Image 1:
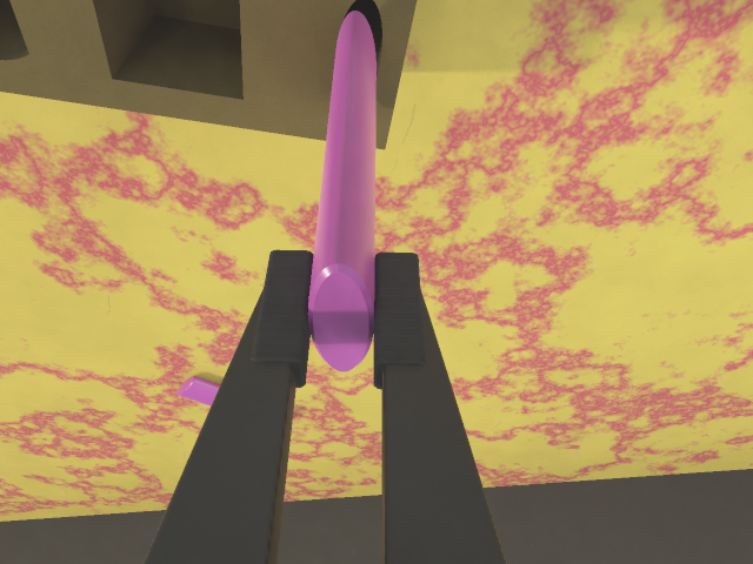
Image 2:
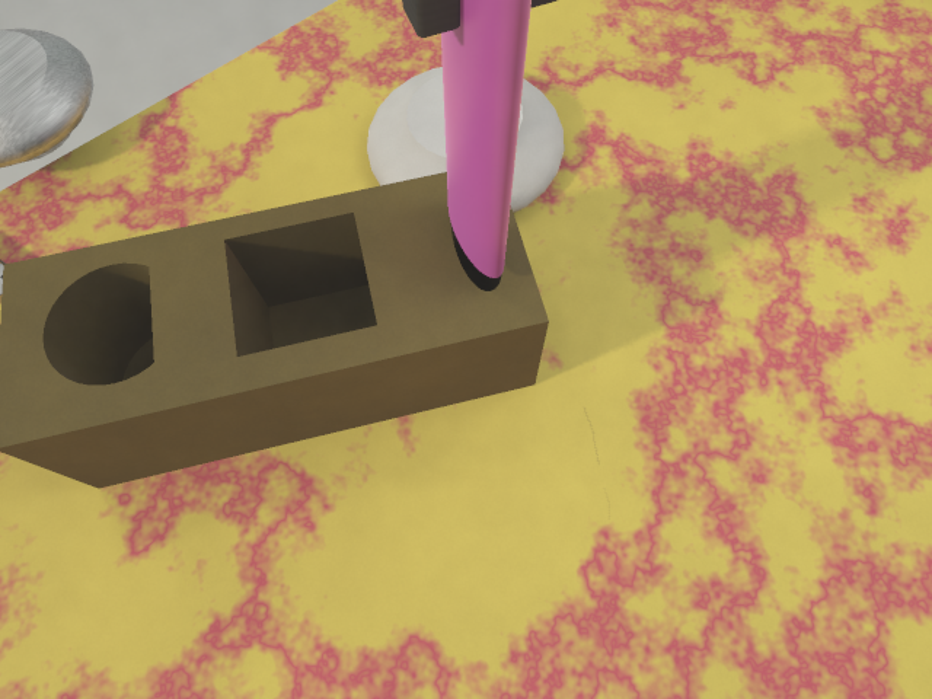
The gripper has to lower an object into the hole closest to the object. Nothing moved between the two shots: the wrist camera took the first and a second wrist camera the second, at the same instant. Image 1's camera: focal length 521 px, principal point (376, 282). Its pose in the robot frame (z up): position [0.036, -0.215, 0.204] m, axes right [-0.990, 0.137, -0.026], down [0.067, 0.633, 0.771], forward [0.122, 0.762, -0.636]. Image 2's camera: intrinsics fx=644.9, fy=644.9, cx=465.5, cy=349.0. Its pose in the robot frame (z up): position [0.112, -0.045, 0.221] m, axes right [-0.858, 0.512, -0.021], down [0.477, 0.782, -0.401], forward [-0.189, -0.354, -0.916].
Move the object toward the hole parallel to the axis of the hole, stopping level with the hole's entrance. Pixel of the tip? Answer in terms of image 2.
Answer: (475, 243)

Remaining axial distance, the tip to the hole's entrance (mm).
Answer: 5.4 mm

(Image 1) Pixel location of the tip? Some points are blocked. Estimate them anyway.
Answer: (355, 68)

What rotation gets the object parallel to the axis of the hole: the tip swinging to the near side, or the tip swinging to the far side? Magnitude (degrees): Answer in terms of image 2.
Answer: 0°

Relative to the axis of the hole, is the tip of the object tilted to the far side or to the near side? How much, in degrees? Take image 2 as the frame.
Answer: 0°

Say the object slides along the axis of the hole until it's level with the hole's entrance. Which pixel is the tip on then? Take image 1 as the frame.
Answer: (356, 59)

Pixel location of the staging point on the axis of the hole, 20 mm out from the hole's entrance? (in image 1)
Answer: (354, 93)

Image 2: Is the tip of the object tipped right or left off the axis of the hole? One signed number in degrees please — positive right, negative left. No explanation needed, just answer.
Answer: -1

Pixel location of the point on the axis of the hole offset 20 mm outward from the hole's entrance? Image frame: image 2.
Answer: (475, 202)

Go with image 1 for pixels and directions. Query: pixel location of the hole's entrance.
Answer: (357, 57)

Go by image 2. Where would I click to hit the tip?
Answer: (475, 233)

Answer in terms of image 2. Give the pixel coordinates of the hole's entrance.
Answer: (476, 242)

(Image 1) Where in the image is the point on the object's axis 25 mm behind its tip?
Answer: (353, 116)

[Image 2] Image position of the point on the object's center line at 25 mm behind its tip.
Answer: (476, 179)

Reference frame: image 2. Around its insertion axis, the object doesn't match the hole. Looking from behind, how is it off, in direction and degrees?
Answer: Counter-clockwise by 8°
